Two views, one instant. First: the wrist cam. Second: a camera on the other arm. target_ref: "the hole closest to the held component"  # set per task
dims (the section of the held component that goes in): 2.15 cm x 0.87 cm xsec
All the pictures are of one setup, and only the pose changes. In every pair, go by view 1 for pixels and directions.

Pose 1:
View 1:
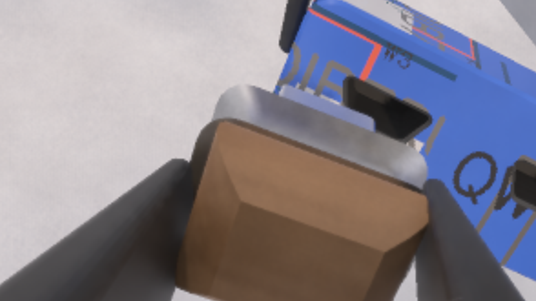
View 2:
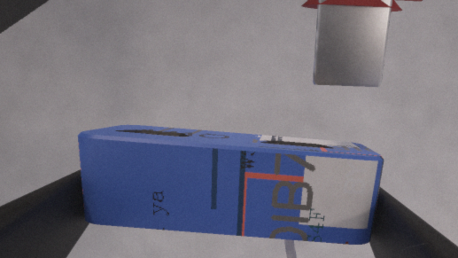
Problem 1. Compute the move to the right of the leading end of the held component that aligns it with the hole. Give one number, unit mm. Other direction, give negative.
13.1

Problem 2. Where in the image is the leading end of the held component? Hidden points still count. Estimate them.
[323, 118]

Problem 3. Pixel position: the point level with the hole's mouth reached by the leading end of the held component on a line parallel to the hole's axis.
[332, 90]

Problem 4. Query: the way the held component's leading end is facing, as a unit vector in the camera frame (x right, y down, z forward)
[-0.01, -0.51, 0.86]

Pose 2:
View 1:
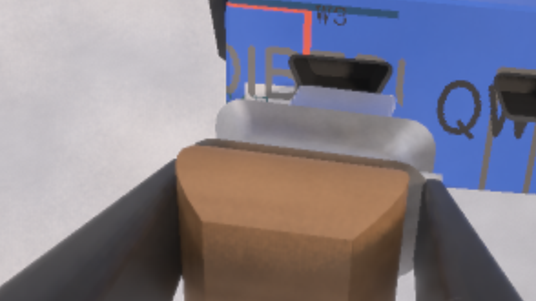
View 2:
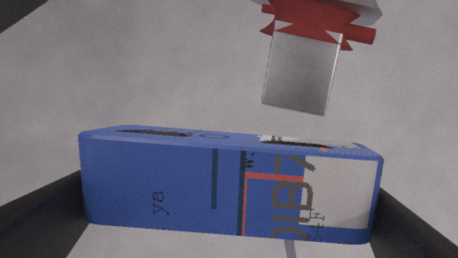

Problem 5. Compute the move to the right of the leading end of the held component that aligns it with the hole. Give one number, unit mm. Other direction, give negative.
-2.4

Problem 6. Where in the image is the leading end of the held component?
[347, 108]

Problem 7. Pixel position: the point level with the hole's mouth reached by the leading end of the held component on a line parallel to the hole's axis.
[348, 94]

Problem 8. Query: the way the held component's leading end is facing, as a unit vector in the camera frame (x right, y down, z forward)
[0.10, -0.54, 0.83]

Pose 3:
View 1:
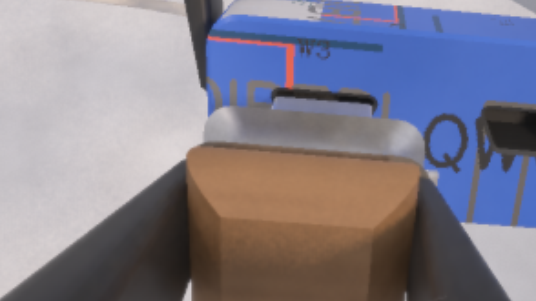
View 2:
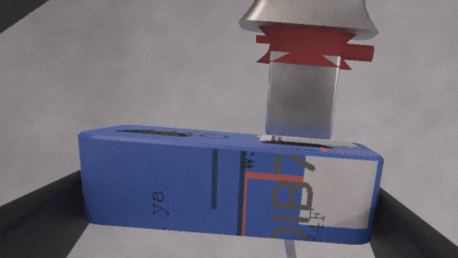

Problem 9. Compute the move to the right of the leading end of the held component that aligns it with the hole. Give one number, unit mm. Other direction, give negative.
0.0

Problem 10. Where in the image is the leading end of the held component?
[322, 118]

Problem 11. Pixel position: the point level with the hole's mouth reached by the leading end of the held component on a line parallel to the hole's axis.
[323, 115]

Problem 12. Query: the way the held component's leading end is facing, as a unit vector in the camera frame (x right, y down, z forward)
[-0.01, -0.51, 0.86]

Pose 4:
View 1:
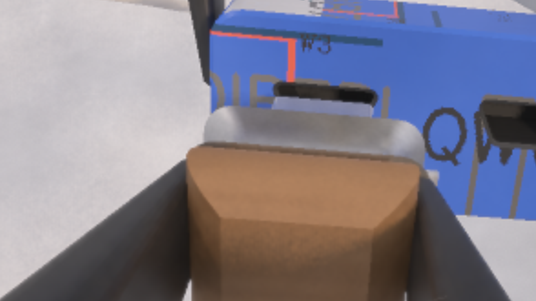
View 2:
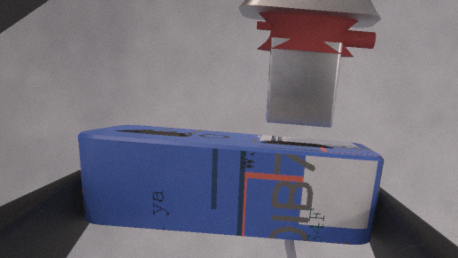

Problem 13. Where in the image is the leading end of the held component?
[323, 118]

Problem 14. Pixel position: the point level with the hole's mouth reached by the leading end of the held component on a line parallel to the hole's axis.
[324, 109]

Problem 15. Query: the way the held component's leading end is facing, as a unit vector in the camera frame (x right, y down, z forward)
[-0.01, -0.51, 0.86]
